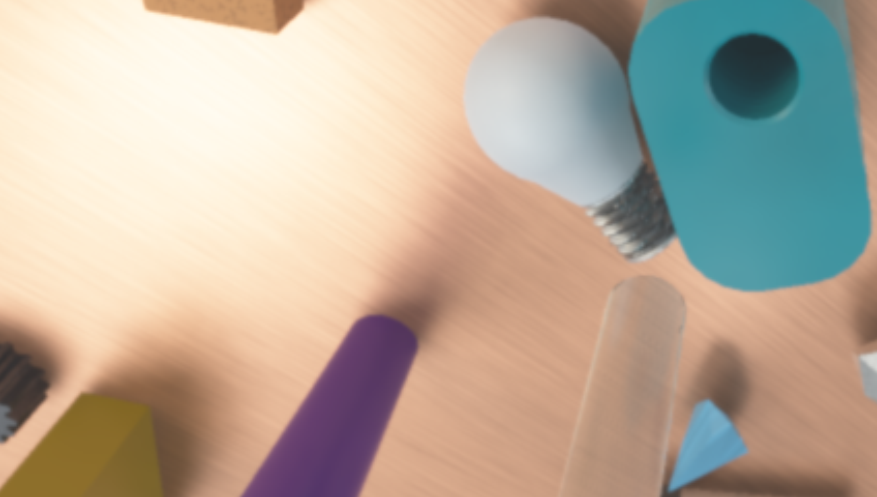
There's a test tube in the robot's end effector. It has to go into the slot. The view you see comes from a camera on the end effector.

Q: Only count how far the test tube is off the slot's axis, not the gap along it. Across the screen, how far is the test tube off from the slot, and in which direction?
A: 10.7 mm to the left

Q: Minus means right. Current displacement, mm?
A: 10.7 mm

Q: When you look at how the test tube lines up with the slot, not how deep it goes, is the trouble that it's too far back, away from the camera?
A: Yes

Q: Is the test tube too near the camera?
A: No
